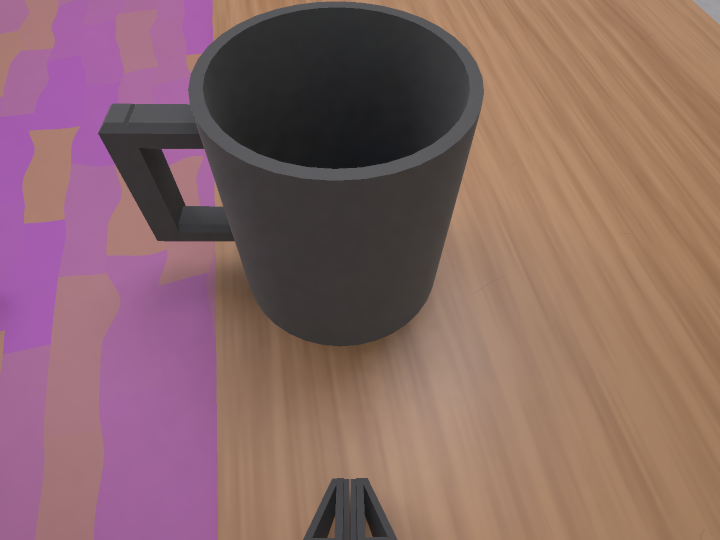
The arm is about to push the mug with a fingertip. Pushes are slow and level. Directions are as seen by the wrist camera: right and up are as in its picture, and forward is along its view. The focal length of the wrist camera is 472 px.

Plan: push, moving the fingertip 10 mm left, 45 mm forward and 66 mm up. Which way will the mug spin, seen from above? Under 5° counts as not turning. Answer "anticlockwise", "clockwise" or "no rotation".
no rotation
